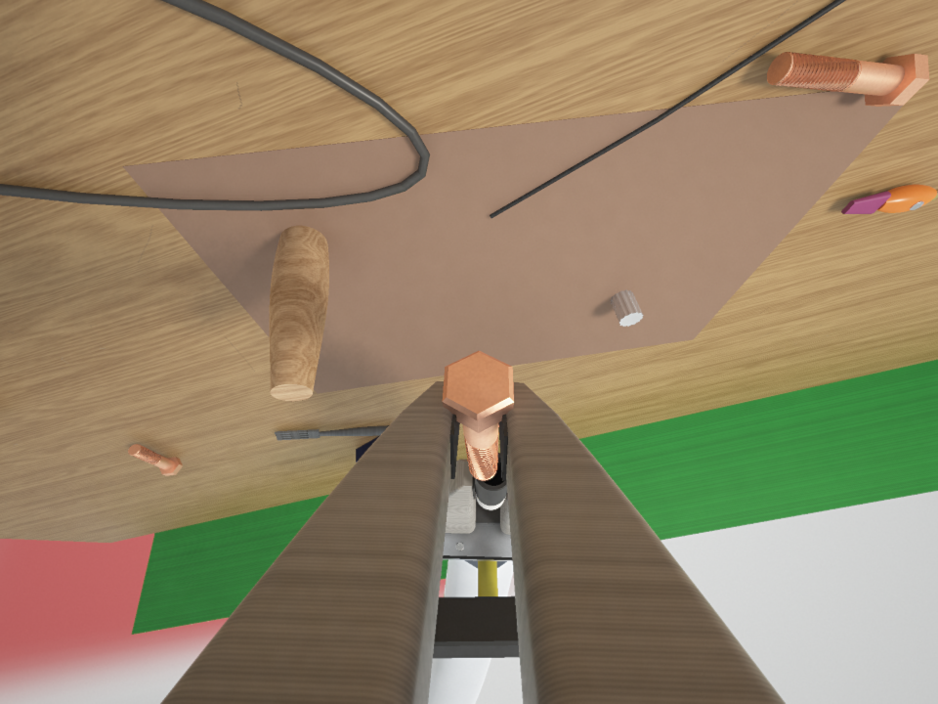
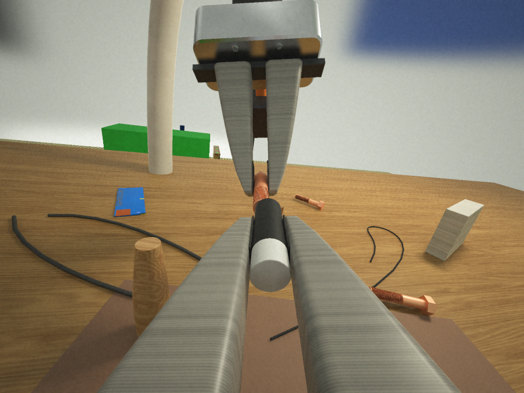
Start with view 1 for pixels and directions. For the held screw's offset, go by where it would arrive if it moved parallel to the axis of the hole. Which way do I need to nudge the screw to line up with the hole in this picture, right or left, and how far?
Right, 3.6 mm
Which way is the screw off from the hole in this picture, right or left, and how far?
Left, 3.6 mm
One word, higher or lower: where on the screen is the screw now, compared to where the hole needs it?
higher
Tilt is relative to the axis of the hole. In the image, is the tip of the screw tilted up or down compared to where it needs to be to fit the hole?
down
